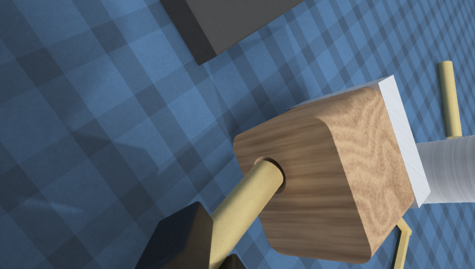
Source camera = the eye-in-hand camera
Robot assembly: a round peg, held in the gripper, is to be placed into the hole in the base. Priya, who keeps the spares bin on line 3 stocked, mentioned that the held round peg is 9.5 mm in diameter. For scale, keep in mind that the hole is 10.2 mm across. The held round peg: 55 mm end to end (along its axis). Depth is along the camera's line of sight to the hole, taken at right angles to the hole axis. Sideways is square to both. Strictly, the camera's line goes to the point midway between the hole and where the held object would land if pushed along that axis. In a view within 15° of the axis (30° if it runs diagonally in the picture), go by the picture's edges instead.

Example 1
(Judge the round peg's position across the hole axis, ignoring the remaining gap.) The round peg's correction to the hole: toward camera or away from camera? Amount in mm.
Away from camera, 3.4 mm.
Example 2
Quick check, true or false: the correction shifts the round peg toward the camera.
False
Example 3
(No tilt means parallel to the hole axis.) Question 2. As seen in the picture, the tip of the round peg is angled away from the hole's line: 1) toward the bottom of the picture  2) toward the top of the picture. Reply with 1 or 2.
2
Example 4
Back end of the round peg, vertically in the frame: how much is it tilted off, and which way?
14°, down
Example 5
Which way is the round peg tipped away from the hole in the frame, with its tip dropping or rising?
rising
